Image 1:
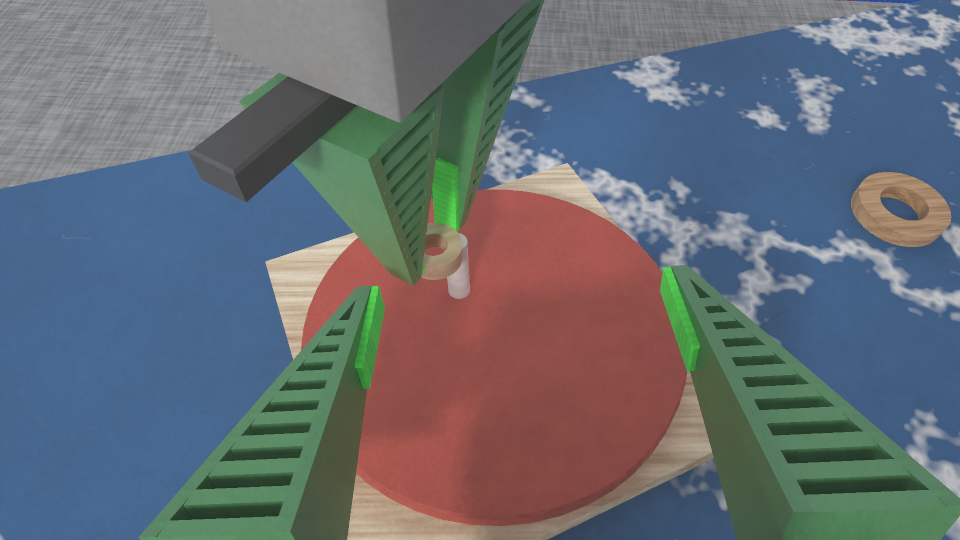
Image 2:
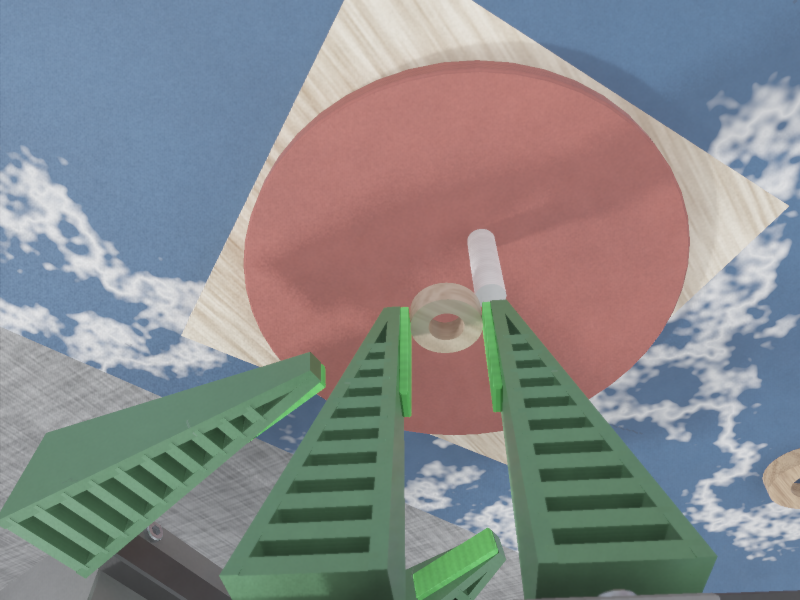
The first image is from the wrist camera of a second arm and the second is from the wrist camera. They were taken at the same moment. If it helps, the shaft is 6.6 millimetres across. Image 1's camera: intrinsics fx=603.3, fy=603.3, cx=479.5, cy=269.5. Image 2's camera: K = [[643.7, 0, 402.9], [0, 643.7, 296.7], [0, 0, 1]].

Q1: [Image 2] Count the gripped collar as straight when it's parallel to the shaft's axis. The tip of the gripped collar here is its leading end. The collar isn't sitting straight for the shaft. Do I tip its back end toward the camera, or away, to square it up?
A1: Toward
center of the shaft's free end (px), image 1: x=455, y=241
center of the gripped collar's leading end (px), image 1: x=434, y=257
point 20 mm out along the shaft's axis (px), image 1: x=451, y=189
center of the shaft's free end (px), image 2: x=490, y=296
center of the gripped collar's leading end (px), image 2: x=445, y=309
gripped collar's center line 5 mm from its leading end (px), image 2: x=446, y=325
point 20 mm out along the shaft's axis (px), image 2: x=501, y=360
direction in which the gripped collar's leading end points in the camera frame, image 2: [0.01, -0.64, 0.77]
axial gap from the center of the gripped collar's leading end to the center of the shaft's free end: 3.4 mm
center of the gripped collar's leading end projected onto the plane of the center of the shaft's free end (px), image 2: x=444, y=299
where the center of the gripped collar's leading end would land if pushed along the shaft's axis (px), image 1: x=435, y=265
